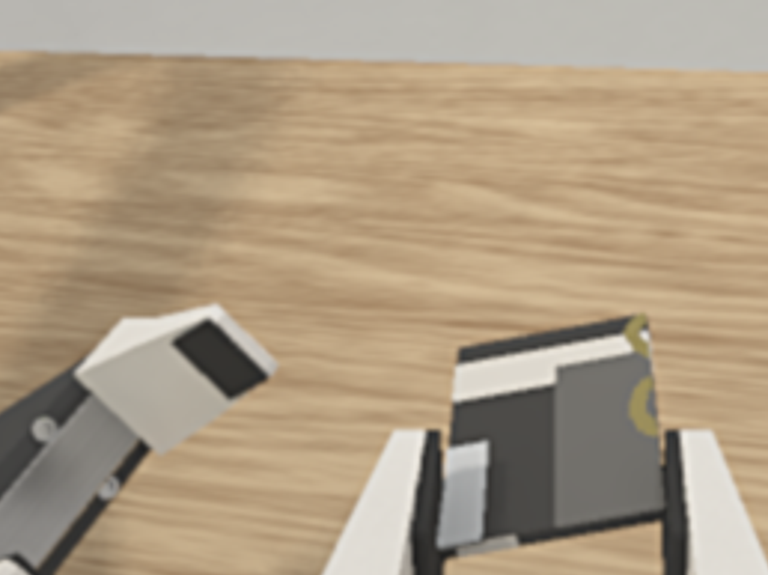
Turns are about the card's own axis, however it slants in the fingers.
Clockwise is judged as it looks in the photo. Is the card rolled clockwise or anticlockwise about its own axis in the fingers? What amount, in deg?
anticlockwise, 12°
